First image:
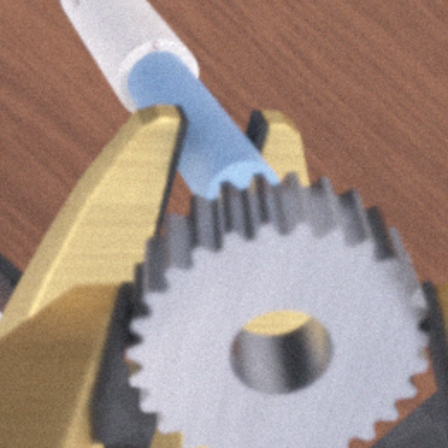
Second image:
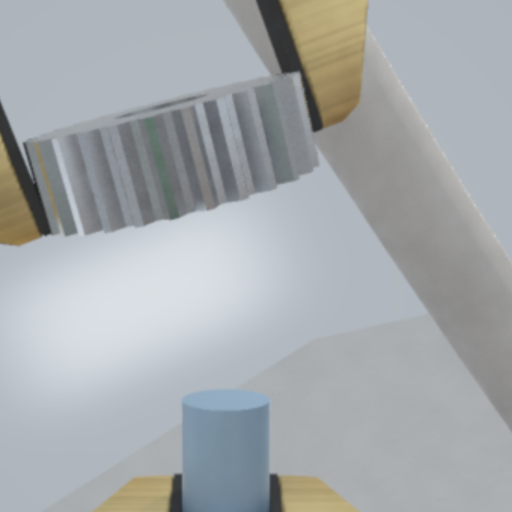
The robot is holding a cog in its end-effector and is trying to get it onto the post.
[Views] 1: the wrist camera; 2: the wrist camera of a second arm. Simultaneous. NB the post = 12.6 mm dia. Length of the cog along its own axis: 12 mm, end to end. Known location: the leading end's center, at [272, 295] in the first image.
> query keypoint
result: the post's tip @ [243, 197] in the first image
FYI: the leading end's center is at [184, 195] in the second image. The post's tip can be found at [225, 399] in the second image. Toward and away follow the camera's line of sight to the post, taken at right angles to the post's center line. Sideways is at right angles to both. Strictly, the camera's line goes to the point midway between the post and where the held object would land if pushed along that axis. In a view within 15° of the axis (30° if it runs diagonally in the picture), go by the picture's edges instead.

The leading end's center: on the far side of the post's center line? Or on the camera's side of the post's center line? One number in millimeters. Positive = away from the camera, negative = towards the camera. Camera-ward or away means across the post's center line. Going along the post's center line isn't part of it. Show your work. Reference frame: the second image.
The second image: leading end at [184, 195], post at [225, 399]
The first image: leading end at [272, 295], post at [243, 197]
Let g be the gap along the axis, d the offset away from the second image's camera, and s the offset to the right in the second image
s ≈ -5.8 mm
In the second image it looks 28.0 mm out along the axis: 0.97 g + 0.24 d = 28.0
In the first image it looks 12.9 mm out along the axis: 0.55 g - 0.63 d + 0.56 s = 12.9
Solving: g = 29.0 mm, d = -0.4 mm
=> -0.4
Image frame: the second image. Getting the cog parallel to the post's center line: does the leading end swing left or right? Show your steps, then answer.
Leading end at [184, 195]
10 mm back along its center line: [165, 123]
If it were straight, that would be at [183, 121]
The difference has a component of 17.8 px left
At about 7.37 px/mm, that's 17.8 / 7.37 = 2.4 mm
Its back end leans asin(2.4 / 10) = 14° that way, so its leading end points right
=> left
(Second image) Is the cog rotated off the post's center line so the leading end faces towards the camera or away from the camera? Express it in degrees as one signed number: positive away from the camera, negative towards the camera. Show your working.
If it were straight, the cog would be seen about 88° from end-on
It's seen about 82° from end-on
Its back end leans 88 - 82 = 6° towards the camera, so its leading end points away from the camera
=> +6
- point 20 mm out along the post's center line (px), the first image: [288, 258]
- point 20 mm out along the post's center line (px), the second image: [225, 259]
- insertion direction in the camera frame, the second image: [0.00, 0.99, 0.15]
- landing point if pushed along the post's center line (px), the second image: [185, 400]
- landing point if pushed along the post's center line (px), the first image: [208, 199]
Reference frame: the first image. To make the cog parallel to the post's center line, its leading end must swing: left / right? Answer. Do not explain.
left
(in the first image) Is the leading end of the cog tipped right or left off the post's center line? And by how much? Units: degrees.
right, 14°
